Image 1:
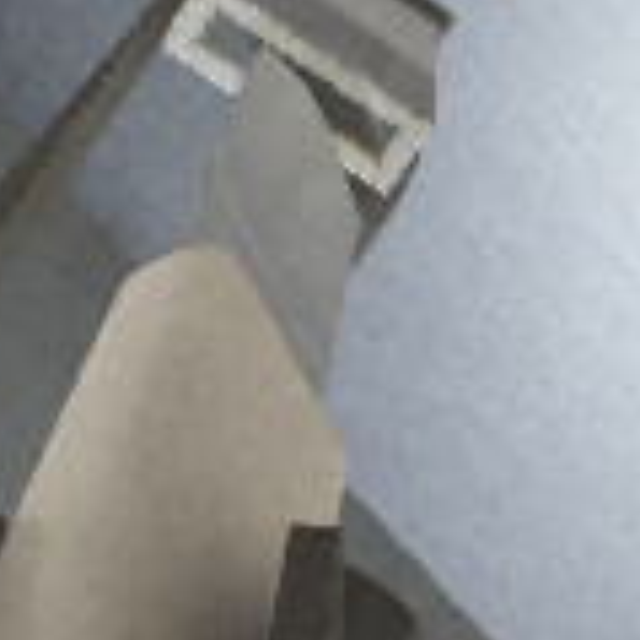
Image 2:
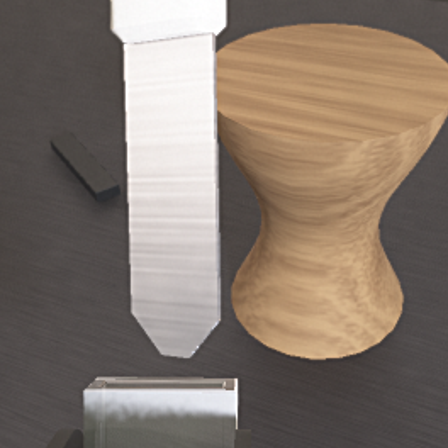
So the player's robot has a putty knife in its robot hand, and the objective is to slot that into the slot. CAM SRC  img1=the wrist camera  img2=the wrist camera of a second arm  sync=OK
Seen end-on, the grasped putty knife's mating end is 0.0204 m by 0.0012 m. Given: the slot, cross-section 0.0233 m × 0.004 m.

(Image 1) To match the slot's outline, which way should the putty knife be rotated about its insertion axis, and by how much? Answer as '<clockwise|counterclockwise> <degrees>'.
counterclockwise 29
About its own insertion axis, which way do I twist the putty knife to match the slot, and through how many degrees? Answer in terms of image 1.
Counterclockwise, through 29 degrees.
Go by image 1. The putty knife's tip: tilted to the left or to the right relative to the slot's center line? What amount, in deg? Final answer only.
2 deg right
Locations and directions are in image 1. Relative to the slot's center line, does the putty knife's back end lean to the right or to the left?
Left
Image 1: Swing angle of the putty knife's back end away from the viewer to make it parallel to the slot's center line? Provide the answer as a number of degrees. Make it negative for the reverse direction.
-1
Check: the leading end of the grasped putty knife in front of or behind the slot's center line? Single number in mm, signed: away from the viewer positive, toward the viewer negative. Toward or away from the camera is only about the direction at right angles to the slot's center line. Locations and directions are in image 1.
0.4
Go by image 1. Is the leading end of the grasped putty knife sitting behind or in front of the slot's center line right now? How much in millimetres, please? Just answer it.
0.4 mm behind
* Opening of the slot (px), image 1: (299, 87)
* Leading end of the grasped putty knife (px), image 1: (316, 110)
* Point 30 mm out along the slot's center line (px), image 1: (276, 186)
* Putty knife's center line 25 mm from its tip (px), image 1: (289, 199)
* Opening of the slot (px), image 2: (163, 383)
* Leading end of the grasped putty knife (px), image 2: (175, 356)
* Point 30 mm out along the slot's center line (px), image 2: (164, 230)
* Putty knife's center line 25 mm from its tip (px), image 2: (172, 229)
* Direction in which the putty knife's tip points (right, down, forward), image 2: [0.01, 1.00, 0.07]
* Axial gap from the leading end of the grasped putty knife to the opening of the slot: 5.3 mm
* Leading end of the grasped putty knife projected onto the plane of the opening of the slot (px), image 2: (175, 382)
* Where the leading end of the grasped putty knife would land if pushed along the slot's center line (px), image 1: (319, 95)
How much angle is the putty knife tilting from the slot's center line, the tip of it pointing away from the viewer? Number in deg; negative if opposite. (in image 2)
2
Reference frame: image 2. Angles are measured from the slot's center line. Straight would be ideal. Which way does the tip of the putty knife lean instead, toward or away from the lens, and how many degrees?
Away from the lens, 2°
